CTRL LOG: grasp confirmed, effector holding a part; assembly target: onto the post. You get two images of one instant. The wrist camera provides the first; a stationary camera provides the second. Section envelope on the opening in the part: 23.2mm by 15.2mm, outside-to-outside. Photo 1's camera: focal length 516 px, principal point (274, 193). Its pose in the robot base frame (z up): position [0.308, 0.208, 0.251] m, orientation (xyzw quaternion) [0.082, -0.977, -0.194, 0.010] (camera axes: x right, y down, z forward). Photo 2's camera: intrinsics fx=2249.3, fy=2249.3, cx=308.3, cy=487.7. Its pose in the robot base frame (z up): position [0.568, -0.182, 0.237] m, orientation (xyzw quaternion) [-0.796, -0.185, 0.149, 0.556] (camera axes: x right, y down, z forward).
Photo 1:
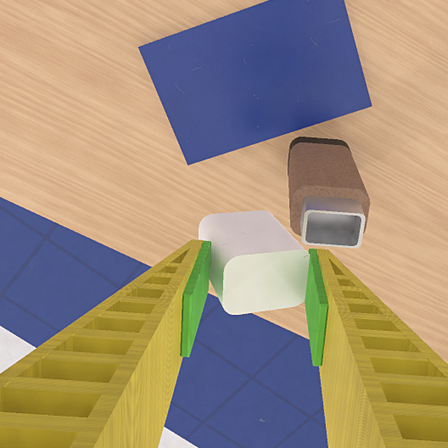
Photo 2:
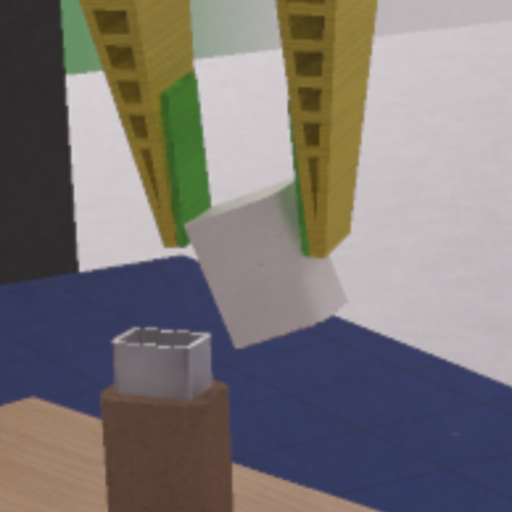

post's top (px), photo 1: (333, 229)
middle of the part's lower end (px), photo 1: (236, 237)
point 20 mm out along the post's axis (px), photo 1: (338, 256)
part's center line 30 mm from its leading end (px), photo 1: (264, 277)
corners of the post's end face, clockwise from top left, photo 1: (304, 209), (366, 214), (360, 248), (301, 244)
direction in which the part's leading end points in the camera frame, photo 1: [-0.35, -0.33, 0.88]
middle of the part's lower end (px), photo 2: (291, 324)
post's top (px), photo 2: (161, 338)
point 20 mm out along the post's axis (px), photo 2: (157, 261)
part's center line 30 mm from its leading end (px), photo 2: (245, 213)
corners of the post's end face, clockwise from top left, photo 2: (109, 342), (134, 327), (212, 333), (188, 349)
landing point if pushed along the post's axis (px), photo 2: (292, 344)
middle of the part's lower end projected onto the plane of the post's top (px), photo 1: (237, 230)

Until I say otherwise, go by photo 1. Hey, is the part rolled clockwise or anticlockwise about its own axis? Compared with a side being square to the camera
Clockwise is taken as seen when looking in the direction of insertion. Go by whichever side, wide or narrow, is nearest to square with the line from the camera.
clockwise

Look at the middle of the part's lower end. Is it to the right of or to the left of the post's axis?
left

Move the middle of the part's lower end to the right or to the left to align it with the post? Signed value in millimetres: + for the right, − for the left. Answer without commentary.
35.0

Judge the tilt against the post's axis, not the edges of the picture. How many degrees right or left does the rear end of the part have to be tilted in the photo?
21° left.
